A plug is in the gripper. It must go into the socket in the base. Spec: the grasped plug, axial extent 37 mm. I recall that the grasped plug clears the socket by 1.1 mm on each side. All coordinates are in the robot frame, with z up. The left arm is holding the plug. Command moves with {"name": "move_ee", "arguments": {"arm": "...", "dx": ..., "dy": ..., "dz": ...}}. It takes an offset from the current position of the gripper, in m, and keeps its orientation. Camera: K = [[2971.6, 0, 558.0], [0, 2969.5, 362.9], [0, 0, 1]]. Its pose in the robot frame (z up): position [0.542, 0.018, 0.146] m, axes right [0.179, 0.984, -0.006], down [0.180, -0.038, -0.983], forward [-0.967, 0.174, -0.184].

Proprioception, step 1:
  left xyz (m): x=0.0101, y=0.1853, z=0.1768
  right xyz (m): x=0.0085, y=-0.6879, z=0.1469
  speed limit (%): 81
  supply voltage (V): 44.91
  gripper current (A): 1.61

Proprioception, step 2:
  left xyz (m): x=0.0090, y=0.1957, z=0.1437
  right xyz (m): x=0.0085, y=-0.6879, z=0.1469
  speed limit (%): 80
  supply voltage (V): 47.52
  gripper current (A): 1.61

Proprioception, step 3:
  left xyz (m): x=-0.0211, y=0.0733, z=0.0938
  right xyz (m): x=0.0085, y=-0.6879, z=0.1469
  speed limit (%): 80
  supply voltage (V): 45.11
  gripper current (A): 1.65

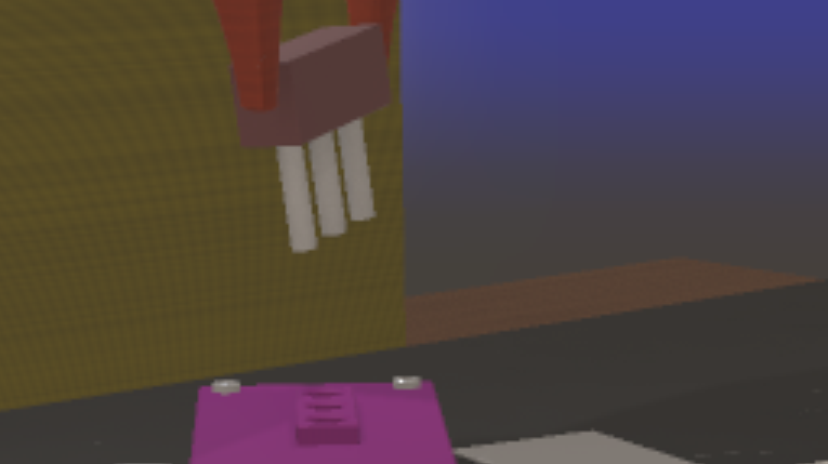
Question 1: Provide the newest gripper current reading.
1.65 A

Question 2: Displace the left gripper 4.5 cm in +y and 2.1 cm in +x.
{"name": "move_ee", "arguments": {"arm": "left", "dx": 0.0210, "dy": 0.0450, "dz": 0.0000}}
